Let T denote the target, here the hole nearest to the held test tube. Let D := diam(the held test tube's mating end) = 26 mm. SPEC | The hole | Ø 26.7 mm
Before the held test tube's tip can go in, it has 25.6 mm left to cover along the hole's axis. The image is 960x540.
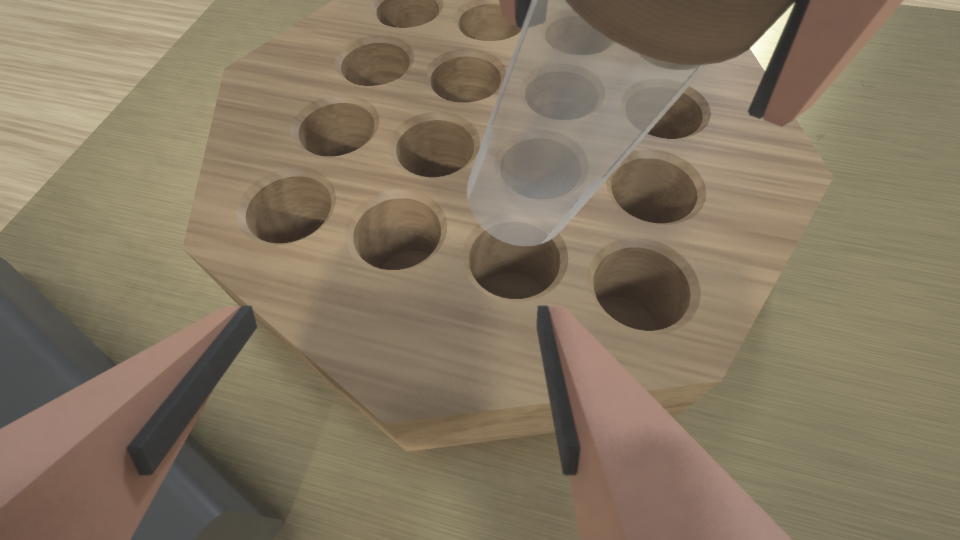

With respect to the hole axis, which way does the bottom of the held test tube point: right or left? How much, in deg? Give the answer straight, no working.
14° left
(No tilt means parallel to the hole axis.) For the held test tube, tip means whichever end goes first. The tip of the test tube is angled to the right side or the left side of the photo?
It is angled to the left side.
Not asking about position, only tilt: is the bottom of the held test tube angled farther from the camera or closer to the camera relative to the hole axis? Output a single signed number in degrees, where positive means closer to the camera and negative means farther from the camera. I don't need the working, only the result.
-11
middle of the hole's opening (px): (514, 255)
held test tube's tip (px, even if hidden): (518, 198)
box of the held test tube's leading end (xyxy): [471, 156, 563, 242]
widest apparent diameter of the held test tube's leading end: 96 px
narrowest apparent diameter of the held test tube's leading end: 82 px
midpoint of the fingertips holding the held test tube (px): (630, 62)
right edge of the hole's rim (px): (561, 258)
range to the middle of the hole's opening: 14.1 cm
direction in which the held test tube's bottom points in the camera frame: [-0.20, 0.32, 0.93]
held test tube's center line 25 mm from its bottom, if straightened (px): (524, 117)
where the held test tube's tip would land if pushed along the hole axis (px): (514, 254)
